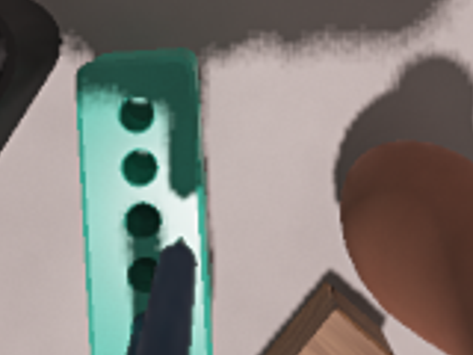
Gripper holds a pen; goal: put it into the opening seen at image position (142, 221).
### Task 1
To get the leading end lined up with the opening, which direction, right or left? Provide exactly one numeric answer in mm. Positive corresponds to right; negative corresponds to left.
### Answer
-11
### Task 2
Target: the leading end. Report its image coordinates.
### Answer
(181, 237)
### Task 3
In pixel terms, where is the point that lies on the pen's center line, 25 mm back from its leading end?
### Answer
(176, 271)
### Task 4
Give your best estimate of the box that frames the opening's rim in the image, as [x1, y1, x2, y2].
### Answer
[125, 203, 160, 239]
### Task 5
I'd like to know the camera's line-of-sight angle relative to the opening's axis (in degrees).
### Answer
15
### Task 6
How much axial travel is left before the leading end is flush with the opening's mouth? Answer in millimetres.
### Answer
Can't tell exactly at this size: about 0 to 21 mm. A closer look would help.
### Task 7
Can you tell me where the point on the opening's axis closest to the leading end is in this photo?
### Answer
(136, 241)
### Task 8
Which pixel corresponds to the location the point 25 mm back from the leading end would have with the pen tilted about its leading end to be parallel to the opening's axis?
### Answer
(176, 271)
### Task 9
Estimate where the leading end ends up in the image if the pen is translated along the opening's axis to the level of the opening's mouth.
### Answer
(184, 217)
